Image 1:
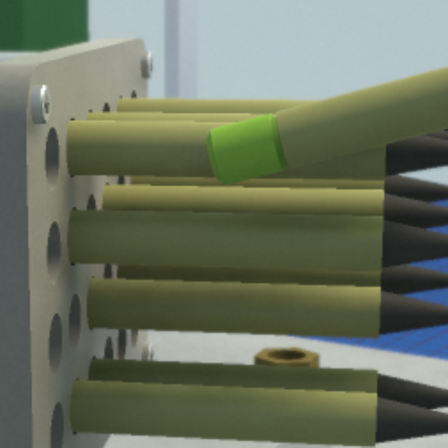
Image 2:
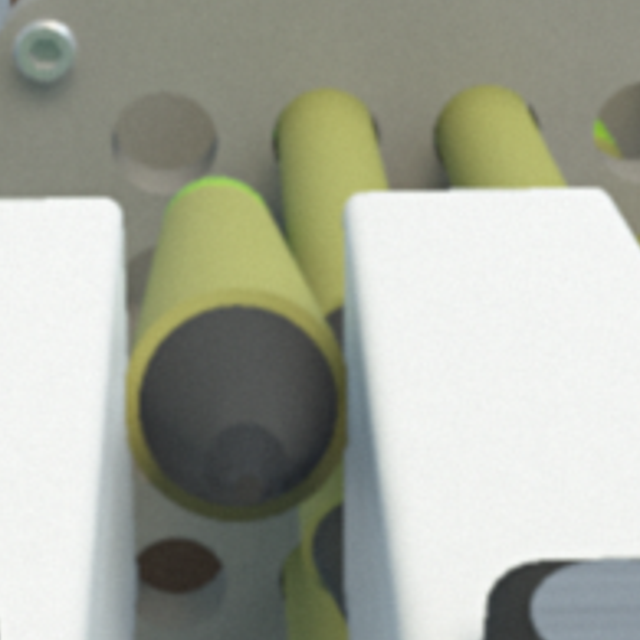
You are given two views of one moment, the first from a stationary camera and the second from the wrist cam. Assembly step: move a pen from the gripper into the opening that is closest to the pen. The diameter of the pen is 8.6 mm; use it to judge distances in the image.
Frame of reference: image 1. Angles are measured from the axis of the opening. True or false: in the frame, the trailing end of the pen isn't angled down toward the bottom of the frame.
True
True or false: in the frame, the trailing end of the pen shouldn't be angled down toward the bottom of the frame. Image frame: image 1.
False
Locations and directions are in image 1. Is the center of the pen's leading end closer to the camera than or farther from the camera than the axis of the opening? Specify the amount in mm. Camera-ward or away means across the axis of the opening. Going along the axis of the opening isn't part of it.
farther, 4.4 mm
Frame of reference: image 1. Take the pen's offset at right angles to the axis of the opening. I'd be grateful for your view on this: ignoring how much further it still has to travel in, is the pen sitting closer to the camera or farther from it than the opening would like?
farther
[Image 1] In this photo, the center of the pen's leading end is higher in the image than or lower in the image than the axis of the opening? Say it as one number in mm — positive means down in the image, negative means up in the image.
-0.4
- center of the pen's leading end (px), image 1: (212, 158)
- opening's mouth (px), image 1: (52, 158)
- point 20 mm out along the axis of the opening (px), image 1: (186, 160)
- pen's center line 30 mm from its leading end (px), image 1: (413, 106)
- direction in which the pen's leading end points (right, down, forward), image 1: [-0.95, 0.23, 0.22]
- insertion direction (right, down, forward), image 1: [-0.98, -0.03, 0.18]
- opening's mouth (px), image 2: (164, 143)
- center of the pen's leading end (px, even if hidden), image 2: (216, 232)
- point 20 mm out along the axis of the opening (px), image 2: (159, 217)
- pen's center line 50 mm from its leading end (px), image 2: (224, 295)
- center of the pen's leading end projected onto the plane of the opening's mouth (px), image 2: (215, 144)
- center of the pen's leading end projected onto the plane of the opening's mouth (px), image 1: (59, 156)
